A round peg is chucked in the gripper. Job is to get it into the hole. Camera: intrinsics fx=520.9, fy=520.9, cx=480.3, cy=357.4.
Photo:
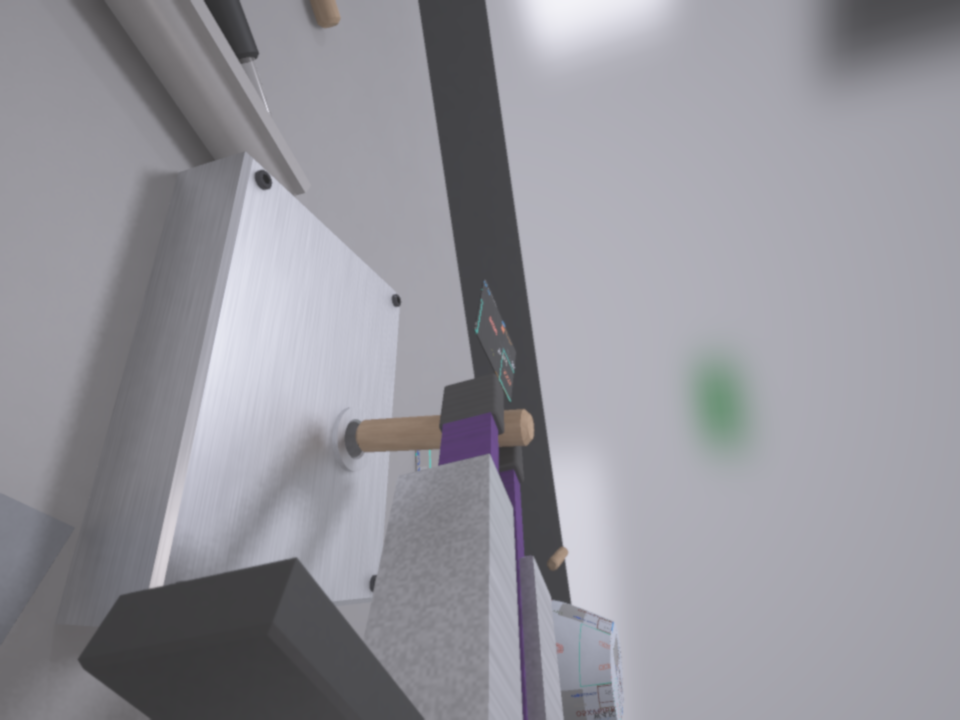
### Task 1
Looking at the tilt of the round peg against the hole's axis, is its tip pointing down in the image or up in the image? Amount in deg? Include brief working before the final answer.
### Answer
Tip at [361, 436]
50 mm back along its center line: [517, 427]
If it were straight, that would be at [516, 423]
The difference has a component of 4.7 px down in the image
At about 3.6 px/mm, that's 4.7 / 3.6 = 1.3 mm
Its tail end leans asin(1.3 / 50) = 1° that way, so its tip points up in the image
Final answer: 1° up
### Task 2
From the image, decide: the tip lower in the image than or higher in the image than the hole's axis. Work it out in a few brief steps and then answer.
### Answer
Tip at [361, 436], hole at [356, 439]
Gap along the axis ≈ 1.4 mm
Pushed straight in, it lands at [357, 436]
Its miss has a component of 2.4 px up in the image
Scale that way ≈ 3.25 px/mm
Offset = 2.4 / 3.25 = 0.7 mm
Final answer: higher
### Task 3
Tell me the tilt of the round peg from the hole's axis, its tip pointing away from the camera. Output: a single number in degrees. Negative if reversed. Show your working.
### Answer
If it were straight, the round peg would be seen about 58° from end-on
It's seen about 59° from end-on
Its tail end leans 59 - 58 = 1° farther from the camera, so its tip points closer to the camera
Final answer: -1
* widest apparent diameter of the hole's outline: 36 px
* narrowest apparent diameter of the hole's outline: 20 px
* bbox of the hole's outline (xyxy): [345, 421, 366, 457]
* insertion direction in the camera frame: [-0.94, 0.12, 0.32]
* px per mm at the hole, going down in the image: 3.3
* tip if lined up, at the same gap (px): [360, 438]
